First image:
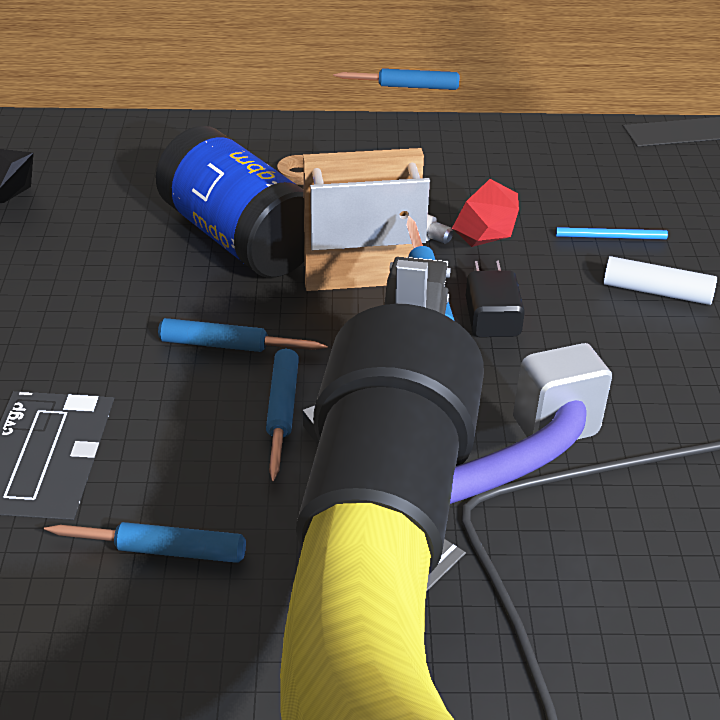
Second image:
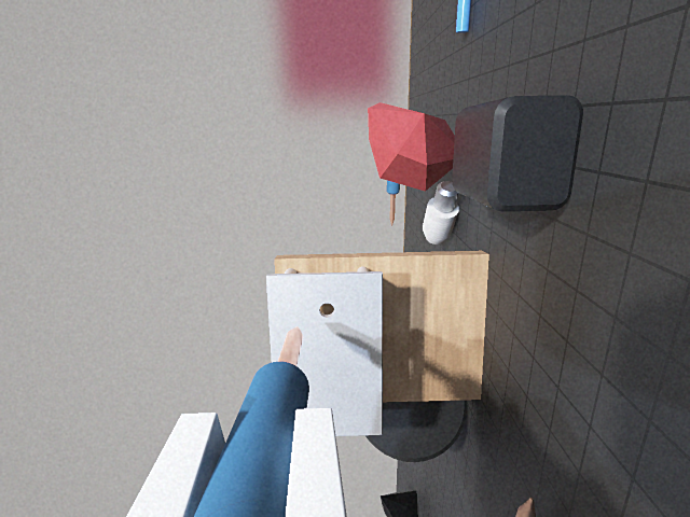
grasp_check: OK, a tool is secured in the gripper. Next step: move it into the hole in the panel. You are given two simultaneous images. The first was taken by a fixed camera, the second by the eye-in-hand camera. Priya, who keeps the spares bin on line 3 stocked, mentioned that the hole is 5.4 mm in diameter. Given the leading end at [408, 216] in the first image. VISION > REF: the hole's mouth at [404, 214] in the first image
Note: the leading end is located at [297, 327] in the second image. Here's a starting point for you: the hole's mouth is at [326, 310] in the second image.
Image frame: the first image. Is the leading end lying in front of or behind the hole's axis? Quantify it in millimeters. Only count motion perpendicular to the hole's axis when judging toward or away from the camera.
8.6 mm in front

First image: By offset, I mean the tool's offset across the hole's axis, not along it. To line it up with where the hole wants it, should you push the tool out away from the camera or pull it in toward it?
Push out
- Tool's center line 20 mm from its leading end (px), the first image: [415, 237]
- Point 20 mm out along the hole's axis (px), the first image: [410, 235]
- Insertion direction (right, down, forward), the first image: [-0.14, -0.65, 0.75]
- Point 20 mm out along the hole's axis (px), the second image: [324, 332]
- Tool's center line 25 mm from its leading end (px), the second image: [287, 364]
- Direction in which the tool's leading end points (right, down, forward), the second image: [-0.01, -0.20, 0.98]
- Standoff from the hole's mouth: 14.7 mm
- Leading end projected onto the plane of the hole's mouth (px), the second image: [301, 311]
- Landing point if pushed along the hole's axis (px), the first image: [404, 201]
